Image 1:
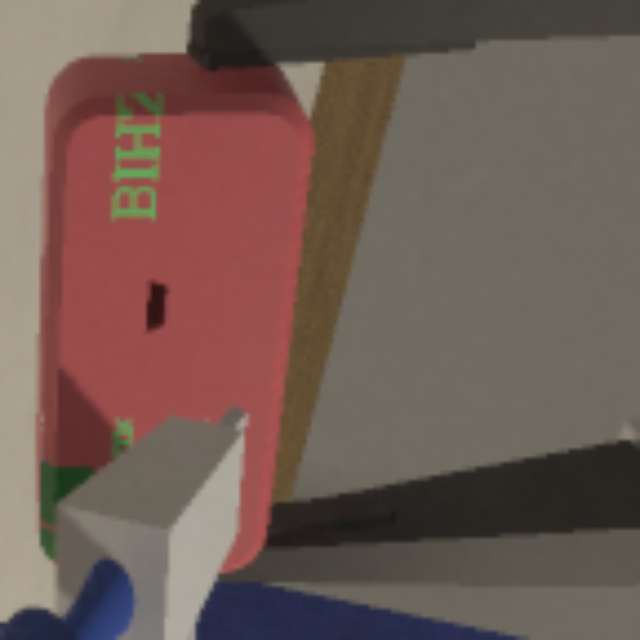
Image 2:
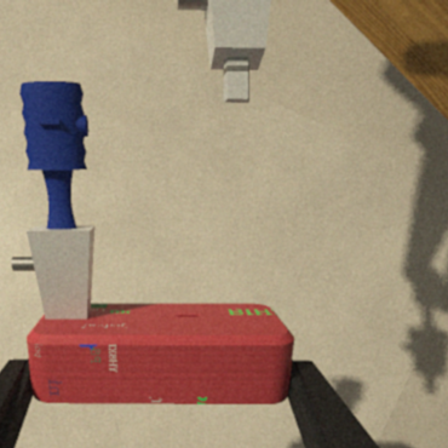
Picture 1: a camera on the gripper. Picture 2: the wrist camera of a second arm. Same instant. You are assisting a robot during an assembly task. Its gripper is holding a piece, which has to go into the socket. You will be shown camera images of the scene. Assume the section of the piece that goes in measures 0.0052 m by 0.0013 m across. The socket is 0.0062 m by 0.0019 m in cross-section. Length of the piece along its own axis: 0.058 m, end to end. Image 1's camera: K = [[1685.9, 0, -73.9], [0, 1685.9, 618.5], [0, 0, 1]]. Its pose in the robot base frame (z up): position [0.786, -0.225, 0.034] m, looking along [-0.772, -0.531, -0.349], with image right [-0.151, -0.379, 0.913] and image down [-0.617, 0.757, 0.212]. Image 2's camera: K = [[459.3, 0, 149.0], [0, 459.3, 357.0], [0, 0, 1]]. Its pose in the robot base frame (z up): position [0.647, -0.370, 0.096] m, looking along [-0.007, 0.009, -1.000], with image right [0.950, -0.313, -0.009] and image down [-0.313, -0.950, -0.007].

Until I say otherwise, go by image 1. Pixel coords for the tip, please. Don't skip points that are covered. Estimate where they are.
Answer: x=238, y=432
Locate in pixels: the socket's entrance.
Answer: x=156, y=306
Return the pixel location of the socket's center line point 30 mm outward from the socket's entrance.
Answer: x=185, y=433
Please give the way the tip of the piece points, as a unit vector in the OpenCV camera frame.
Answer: [0.46, -0.50, 0.73]
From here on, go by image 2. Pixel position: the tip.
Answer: x=237, y=100
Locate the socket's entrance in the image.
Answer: x=187, y=315
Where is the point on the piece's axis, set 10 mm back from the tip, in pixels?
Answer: x=237, y=53
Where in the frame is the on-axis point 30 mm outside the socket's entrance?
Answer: x=191, y=184
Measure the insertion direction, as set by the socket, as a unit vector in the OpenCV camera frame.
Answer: [0.01, 0.92, 0.39]
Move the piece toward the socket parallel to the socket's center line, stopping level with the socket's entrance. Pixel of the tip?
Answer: x=224, y=318
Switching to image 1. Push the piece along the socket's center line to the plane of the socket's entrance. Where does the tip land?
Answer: x=182, y=232
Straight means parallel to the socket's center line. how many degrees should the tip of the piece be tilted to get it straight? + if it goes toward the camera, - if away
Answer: +9°
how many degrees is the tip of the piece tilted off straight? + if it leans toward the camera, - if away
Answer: -9°
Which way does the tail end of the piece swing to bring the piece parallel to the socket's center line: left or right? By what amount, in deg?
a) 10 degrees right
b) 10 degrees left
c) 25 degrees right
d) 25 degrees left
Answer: c
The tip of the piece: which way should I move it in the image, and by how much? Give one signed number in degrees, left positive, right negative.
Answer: 25°
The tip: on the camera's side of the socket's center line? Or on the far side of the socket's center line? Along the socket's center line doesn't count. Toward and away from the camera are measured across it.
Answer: Camera's side
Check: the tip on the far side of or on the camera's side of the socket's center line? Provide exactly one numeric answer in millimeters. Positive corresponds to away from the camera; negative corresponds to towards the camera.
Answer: -7.6
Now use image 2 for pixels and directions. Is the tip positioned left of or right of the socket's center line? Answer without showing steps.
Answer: Right
